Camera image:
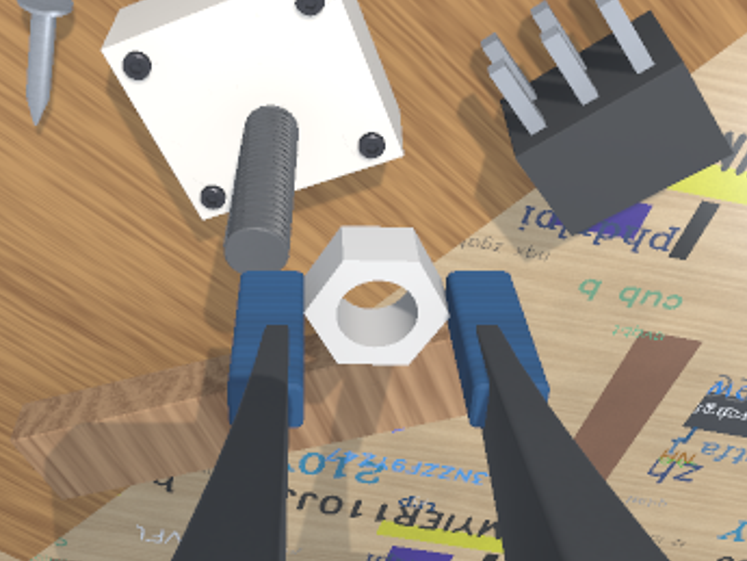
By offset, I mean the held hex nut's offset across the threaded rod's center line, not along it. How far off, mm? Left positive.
-20 mm

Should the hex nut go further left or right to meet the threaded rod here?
left

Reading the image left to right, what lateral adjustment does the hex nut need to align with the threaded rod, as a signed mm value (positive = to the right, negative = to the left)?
-20 mm

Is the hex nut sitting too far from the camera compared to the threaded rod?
No

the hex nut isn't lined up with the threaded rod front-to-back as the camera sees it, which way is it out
forward, toward the camera

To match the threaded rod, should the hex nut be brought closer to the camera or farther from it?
Farther

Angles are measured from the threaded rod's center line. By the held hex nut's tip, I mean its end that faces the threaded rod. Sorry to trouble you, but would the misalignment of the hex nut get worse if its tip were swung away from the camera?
Yes

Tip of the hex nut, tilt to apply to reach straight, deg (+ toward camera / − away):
7°
